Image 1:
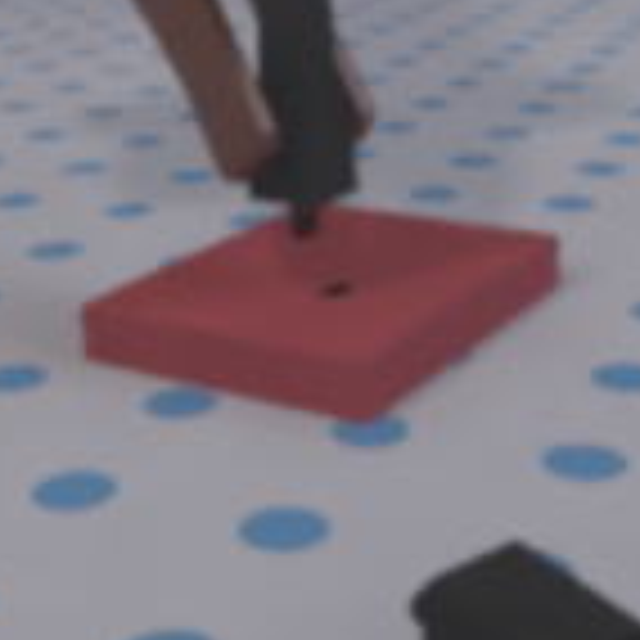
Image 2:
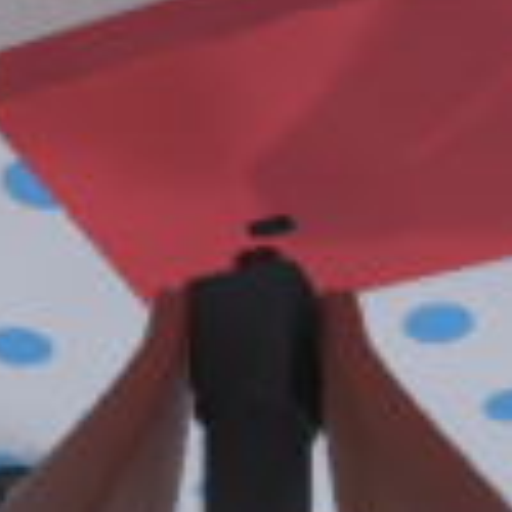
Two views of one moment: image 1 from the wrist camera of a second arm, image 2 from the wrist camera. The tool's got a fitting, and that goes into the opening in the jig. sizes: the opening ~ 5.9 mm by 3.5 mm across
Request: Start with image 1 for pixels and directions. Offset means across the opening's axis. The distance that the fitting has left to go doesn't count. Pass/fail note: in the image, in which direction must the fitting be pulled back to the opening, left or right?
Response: Right

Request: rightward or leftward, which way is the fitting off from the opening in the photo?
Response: leftward

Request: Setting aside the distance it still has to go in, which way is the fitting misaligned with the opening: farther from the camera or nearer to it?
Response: Farther

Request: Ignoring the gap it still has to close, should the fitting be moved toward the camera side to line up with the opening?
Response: Yes
